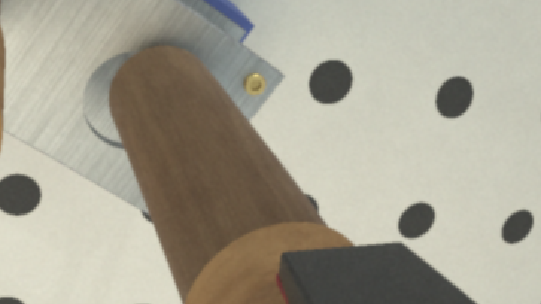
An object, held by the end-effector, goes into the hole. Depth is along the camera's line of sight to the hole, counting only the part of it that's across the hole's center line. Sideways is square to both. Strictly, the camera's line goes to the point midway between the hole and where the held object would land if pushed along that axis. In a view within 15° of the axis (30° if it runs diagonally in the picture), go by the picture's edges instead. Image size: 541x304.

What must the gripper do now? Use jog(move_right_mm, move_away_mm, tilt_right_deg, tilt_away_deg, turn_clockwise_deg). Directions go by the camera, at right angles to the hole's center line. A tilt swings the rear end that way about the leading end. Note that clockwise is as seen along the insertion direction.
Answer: jog(-5.7, 0.2, -2, 0, 0)
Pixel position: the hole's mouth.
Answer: (136, 101)
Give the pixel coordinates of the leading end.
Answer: (161, 97)
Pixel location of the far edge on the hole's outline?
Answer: (154, 146)
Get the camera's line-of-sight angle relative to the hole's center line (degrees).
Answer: 23.4°
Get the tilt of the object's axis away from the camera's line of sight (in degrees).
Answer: 23.7°
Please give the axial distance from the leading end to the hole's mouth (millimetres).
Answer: 3.4 mm
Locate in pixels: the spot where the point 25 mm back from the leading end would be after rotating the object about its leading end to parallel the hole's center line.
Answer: (182, 145)
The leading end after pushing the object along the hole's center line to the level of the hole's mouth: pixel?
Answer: (159, 91)
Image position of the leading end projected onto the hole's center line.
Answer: (138, 107)
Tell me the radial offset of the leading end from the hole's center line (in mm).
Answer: 5.7 mm
